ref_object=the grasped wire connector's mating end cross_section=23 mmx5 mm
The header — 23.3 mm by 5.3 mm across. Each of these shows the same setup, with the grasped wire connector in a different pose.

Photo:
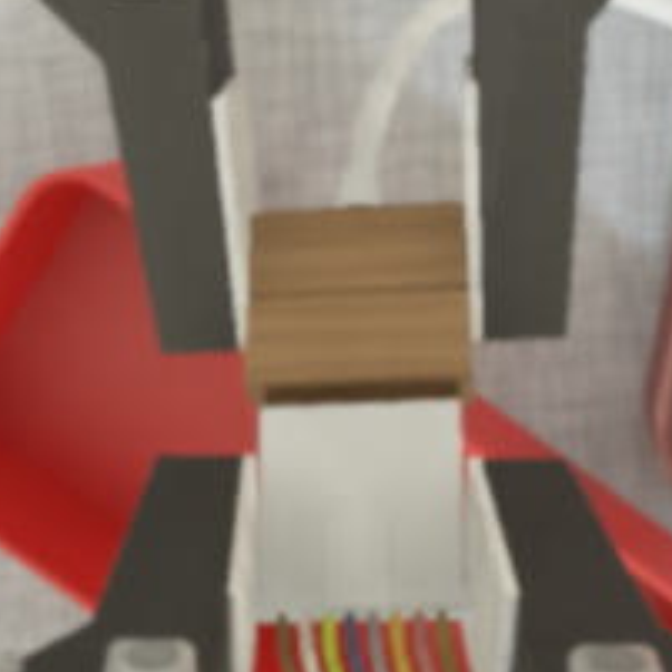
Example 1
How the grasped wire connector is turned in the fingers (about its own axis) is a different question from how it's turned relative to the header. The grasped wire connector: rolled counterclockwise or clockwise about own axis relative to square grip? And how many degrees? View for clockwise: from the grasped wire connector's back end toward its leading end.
7° counterclockwise
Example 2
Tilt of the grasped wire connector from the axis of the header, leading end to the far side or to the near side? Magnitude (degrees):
0°
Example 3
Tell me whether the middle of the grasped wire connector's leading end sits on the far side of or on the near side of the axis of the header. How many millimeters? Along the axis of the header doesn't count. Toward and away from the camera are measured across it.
0.1 mm to the far side
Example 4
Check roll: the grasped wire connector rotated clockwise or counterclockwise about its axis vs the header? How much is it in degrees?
0°
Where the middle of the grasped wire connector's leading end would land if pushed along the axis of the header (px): (360, 393)

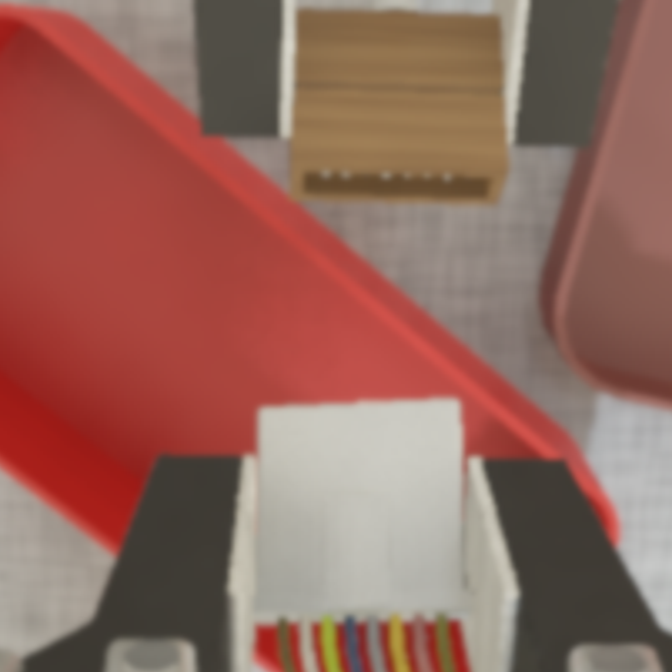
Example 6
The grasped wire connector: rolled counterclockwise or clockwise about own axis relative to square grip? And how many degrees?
9° counterclockwise
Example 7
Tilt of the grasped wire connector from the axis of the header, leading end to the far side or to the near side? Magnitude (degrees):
0°
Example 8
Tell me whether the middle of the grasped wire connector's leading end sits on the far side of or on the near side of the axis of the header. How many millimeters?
1.1 mm to the far side
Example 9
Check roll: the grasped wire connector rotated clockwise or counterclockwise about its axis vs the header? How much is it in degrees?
11° counterclockwise
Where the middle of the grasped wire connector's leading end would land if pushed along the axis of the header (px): (358, 191)

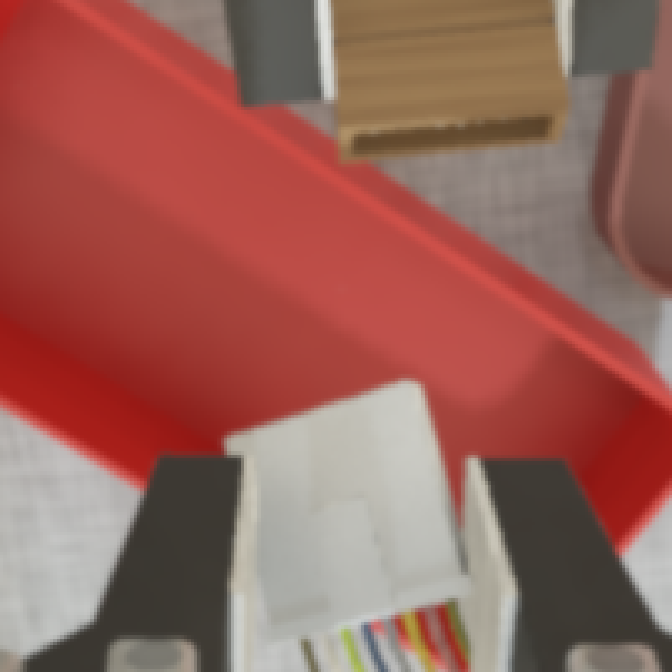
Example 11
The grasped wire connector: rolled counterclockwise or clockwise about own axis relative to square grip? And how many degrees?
20° counterclockwise
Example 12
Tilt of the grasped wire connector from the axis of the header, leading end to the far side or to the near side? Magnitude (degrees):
7° to the near side
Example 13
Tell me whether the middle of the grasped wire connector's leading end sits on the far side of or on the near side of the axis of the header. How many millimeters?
4.3 mm to the far side
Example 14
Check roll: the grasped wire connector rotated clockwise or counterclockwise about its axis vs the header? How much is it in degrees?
19° counterclockwise
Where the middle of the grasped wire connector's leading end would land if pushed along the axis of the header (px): (299, 173)

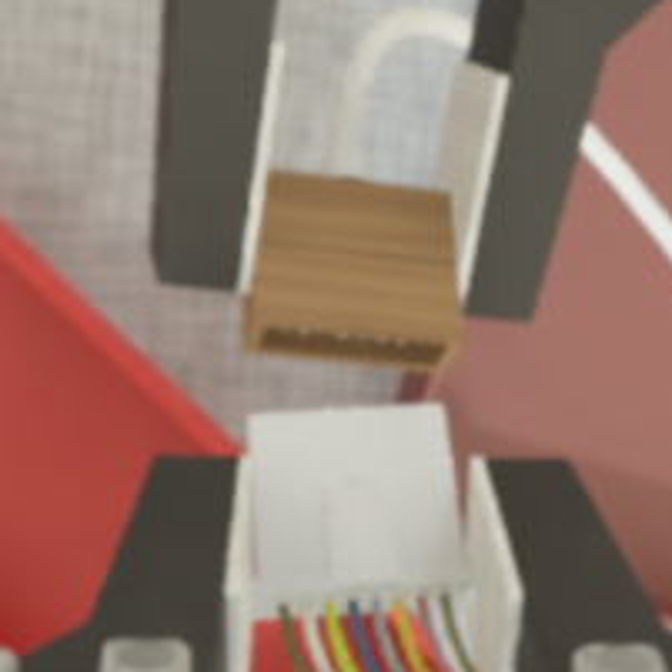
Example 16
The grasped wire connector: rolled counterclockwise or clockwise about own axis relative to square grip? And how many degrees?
1° counterclockwise
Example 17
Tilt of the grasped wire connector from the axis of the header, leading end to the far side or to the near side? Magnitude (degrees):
8° to the far side
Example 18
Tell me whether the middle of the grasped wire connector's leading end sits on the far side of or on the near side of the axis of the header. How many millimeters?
1.1 mm to the near side
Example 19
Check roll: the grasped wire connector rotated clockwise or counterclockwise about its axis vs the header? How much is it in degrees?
13° counterclockwise
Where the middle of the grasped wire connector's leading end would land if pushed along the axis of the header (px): (340, 343)

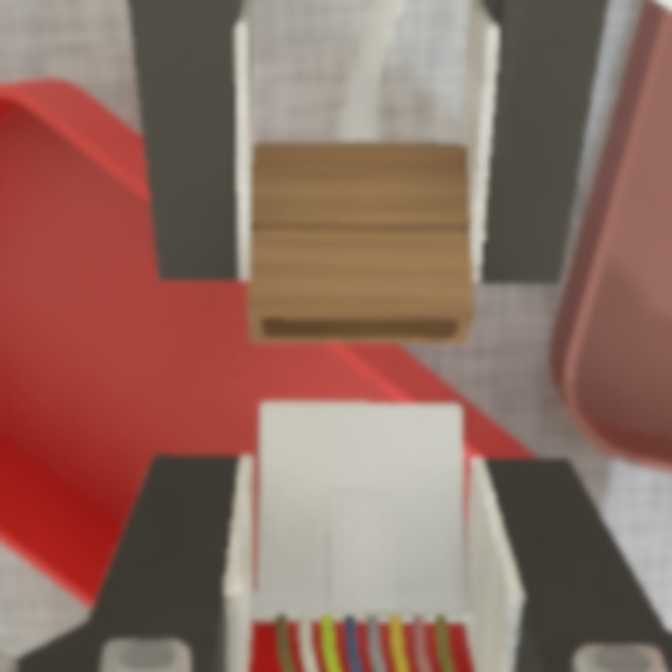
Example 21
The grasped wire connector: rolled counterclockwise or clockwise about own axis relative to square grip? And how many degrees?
0°
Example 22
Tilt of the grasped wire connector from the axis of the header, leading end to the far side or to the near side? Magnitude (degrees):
0°
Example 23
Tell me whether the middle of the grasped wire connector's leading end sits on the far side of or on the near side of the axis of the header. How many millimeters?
0.0 mm
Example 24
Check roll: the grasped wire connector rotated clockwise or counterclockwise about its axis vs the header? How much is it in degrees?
0°
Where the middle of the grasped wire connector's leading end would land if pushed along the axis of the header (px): (359, 328)

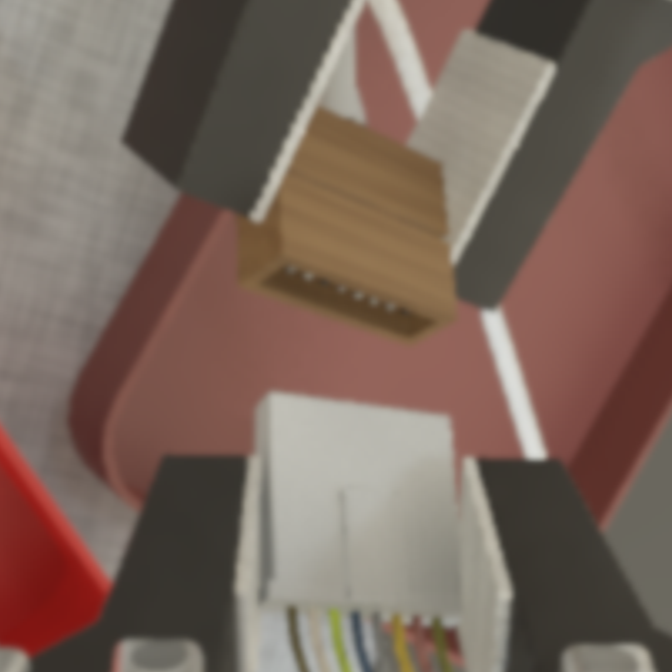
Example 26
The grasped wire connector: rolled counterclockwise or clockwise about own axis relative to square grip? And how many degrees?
22° clockwise
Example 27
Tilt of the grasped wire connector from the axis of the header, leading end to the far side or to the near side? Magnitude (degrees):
0°
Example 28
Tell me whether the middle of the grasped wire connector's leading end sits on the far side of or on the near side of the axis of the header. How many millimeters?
6.1 mm to the far side
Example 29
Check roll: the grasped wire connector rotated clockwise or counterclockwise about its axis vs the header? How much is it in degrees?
16° counterclockwise
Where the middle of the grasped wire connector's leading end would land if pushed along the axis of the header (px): (348, 328)

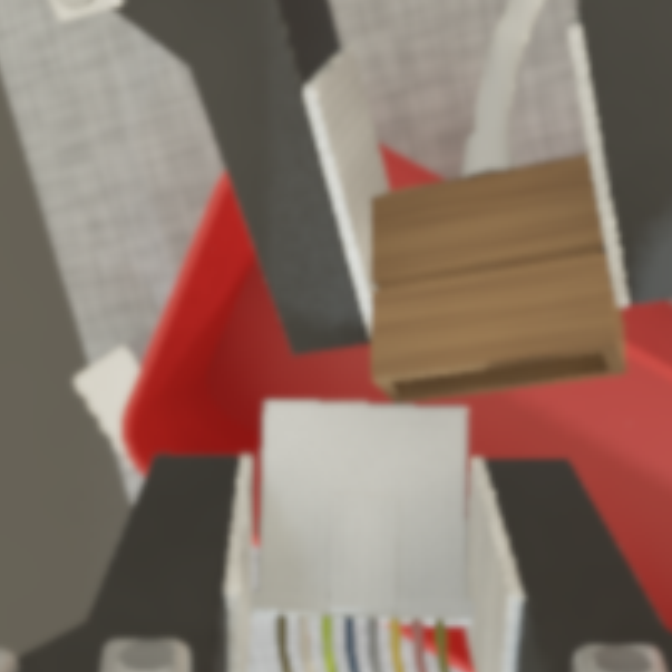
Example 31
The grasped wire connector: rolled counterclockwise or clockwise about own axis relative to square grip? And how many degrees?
0°
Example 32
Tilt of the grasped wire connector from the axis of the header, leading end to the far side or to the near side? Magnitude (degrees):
3° to the near side
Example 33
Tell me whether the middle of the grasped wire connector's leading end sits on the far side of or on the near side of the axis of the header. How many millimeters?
7.4 mm to the far side
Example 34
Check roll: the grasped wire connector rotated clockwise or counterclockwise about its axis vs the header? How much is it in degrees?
22° clockwise
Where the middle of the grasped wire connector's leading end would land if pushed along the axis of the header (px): (365, 405)

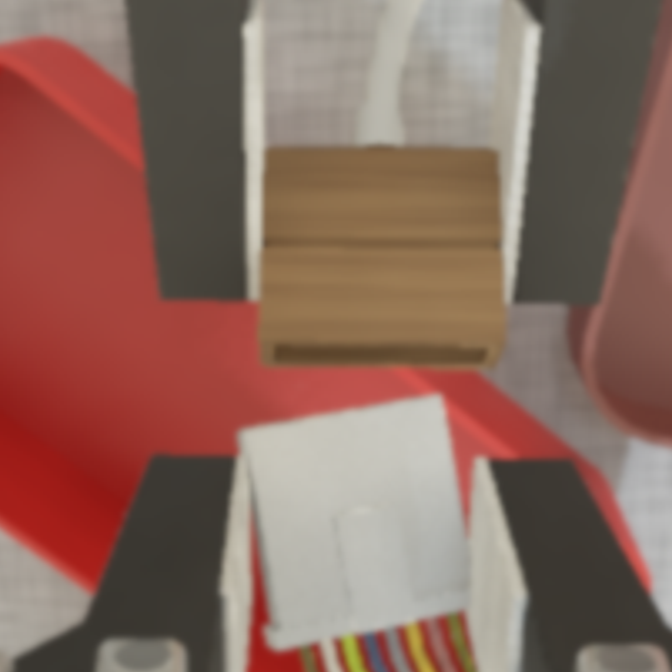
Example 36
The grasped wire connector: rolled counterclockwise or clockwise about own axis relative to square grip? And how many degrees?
12° clockwise
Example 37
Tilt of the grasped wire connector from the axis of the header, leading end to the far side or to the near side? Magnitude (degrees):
18° to the near side
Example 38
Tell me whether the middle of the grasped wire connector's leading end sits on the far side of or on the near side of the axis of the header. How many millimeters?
6.0 mm to the far side
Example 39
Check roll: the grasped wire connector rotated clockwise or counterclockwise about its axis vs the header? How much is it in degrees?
10° clockwise
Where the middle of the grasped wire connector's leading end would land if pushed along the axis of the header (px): (338, 374)
